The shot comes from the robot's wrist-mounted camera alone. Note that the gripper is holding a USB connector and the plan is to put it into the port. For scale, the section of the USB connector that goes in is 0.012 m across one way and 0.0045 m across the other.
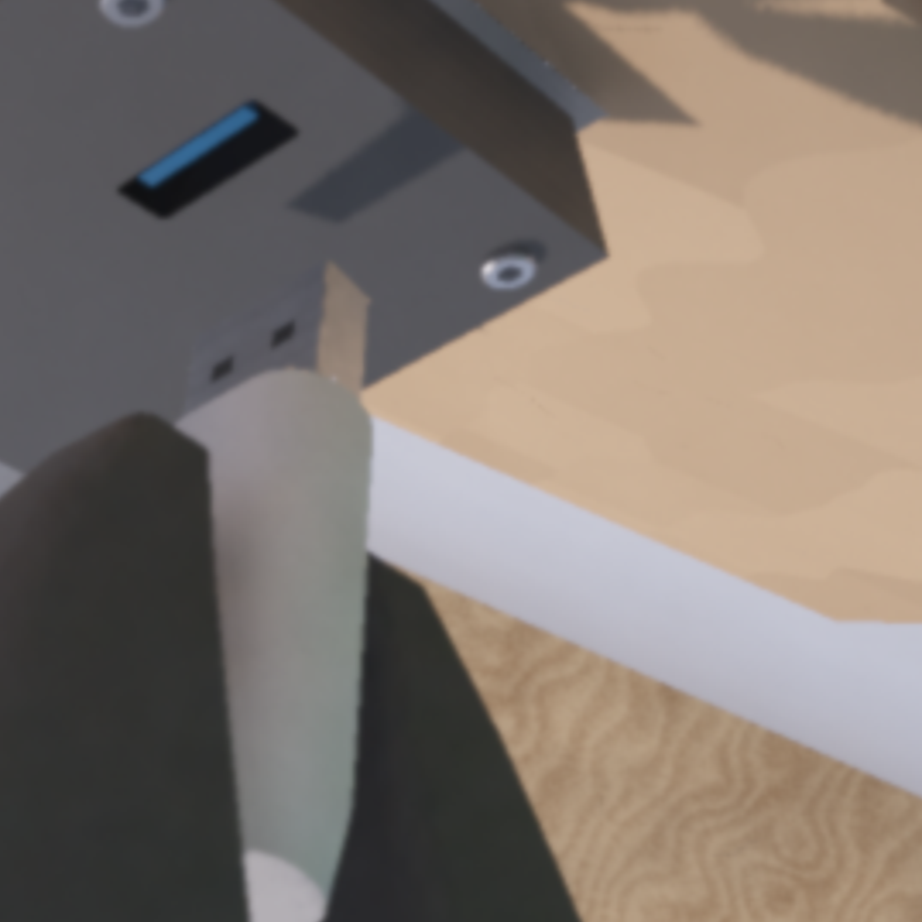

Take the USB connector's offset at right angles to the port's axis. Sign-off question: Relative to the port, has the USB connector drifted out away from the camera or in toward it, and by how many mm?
Out away from the camera, 8 mm

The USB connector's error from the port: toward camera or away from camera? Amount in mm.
Away from camera, 8 mm.

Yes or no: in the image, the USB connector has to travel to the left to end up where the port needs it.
Yes

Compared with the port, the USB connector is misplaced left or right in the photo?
Right

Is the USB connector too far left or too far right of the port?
right

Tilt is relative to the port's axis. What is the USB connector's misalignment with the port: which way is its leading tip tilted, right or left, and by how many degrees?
Right, 10 degrees

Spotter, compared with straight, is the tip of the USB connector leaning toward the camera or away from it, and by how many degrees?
Away from the camera, 14°

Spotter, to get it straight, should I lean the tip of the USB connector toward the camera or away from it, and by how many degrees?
Toward the camera, 14°

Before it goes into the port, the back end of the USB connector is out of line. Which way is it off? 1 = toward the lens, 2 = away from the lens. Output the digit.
1
